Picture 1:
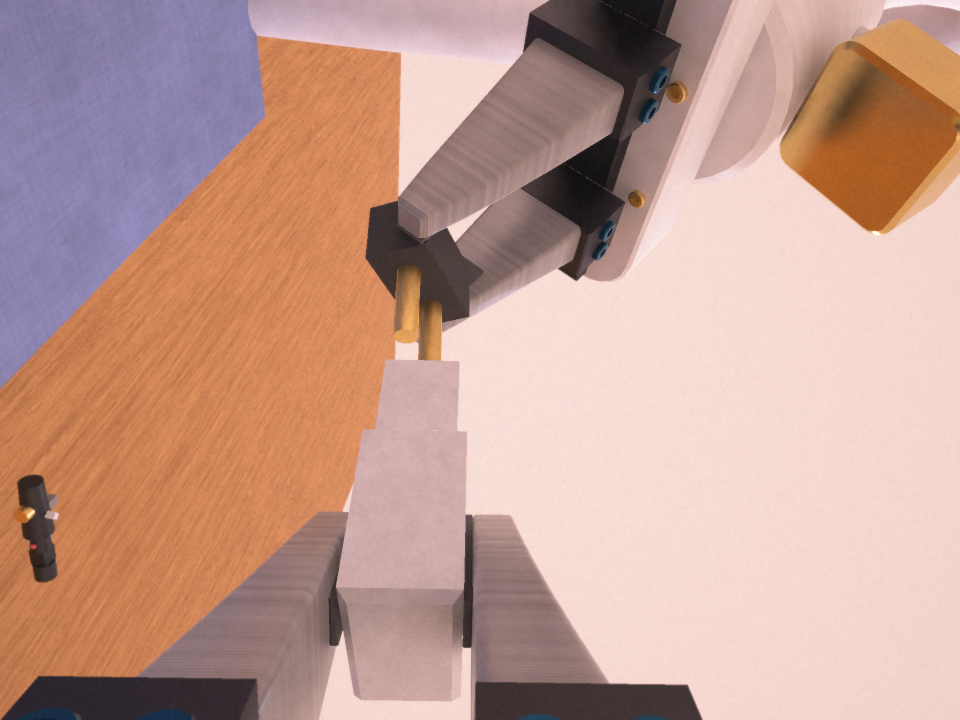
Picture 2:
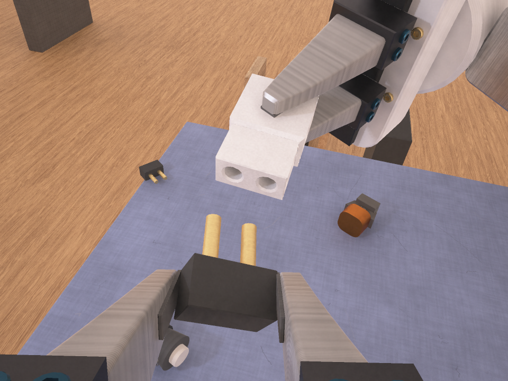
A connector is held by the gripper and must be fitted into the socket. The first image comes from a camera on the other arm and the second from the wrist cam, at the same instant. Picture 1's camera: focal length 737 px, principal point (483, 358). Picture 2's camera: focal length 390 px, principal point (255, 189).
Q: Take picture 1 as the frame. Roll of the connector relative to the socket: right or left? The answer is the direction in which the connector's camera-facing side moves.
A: Left

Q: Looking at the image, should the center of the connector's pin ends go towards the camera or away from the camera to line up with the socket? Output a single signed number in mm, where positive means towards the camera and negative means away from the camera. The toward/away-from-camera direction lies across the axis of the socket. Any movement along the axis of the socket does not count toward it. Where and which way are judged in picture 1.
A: 0.6

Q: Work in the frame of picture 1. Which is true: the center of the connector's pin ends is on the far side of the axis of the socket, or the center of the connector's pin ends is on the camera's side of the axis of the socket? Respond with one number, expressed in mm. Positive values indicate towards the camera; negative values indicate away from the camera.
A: -0.6

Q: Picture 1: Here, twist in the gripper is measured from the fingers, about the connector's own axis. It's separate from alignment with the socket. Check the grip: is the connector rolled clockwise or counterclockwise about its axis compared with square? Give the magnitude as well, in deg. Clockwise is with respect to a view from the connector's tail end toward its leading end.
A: 25° clockwise

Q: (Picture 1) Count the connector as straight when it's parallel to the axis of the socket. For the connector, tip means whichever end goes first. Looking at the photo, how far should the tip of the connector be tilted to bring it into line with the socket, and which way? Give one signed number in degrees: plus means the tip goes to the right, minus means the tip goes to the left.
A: -3°

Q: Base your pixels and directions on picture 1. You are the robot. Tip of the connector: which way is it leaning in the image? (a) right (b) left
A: a

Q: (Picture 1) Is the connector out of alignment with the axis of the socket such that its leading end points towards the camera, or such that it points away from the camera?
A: Away

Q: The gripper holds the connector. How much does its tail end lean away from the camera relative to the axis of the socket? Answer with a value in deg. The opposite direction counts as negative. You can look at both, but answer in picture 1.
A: -16

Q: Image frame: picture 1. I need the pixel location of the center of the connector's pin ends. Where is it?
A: (418, 353)

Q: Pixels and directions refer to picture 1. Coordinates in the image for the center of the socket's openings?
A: (424, 410)

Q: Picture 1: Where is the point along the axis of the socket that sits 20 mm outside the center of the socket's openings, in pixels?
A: (430, 341)

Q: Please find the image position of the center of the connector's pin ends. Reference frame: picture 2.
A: (231, 222)

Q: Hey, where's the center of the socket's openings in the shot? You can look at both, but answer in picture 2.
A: (249, 179)

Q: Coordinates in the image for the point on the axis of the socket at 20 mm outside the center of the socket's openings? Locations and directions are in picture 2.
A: (229, 228)

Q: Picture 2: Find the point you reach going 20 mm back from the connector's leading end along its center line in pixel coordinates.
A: (227, 283)

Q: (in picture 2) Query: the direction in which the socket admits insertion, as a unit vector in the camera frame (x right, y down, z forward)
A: [0.29, -0.75, 0.59]

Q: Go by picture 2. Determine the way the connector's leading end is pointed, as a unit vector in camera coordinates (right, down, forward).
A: [0.02, -0.82, 0.58]

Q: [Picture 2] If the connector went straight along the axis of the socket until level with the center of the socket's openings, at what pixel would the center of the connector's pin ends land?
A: (247, 183)

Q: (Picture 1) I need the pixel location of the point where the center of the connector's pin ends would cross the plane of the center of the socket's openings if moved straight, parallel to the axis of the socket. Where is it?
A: (411, 412)
